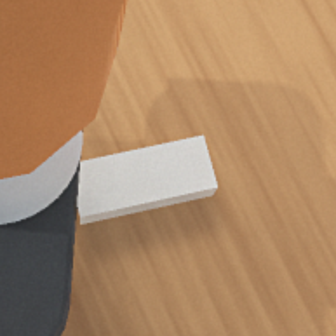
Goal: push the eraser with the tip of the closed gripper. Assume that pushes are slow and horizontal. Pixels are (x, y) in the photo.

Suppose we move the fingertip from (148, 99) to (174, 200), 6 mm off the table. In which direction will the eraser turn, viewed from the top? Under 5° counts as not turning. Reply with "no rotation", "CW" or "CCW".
CW
